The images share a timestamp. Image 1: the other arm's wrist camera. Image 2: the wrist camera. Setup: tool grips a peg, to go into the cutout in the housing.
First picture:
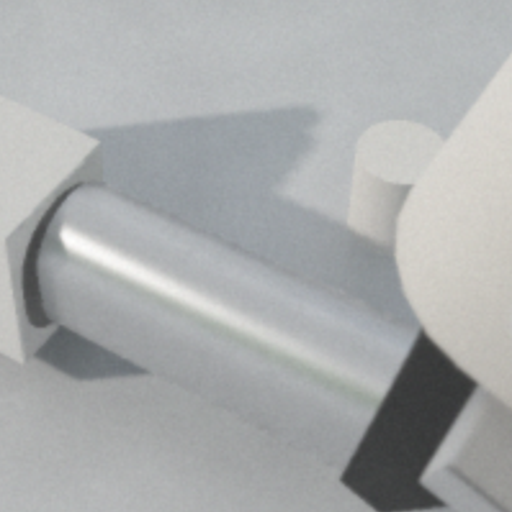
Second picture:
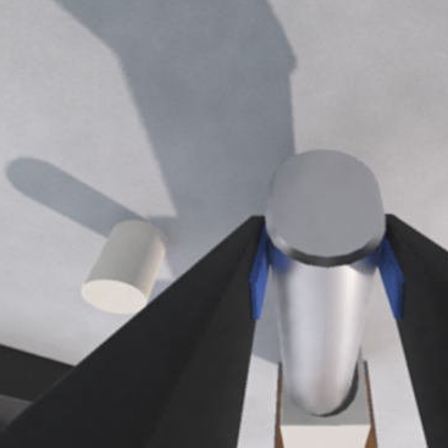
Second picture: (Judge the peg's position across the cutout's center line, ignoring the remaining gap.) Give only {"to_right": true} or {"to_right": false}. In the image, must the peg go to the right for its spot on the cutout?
{"to_right": true}
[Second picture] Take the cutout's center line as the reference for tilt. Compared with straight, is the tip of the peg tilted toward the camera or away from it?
The tip is tilted 2.1° away from the camera.
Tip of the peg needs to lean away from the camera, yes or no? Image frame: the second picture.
No
